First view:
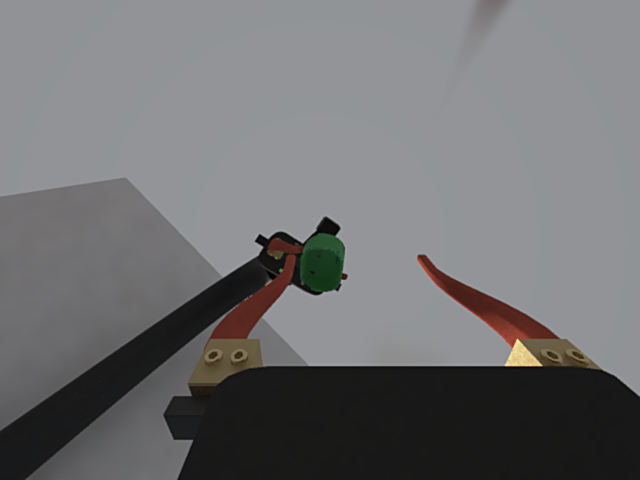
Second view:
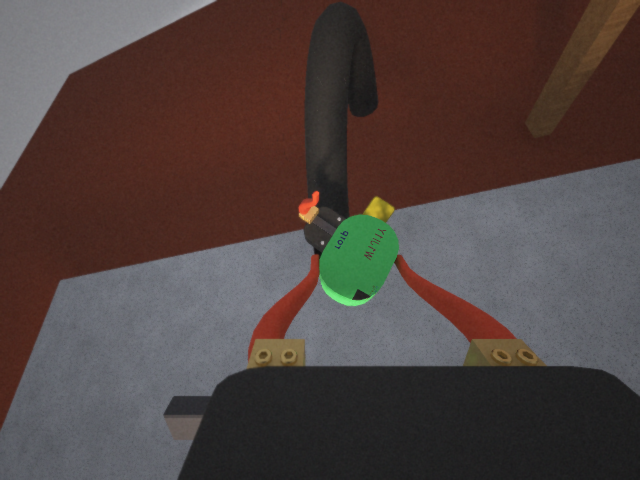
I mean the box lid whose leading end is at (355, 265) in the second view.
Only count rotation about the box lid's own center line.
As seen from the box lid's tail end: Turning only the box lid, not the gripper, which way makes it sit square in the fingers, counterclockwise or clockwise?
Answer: counterclockwise
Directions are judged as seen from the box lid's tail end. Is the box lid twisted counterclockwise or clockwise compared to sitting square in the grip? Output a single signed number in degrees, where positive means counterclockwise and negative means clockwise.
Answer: -30
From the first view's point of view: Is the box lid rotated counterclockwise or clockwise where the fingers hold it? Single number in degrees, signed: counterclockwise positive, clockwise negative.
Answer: 30
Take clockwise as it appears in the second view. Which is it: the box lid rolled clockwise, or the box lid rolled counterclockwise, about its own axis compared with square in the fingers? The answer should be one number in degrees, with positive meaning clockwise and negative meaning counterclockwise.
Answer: 30
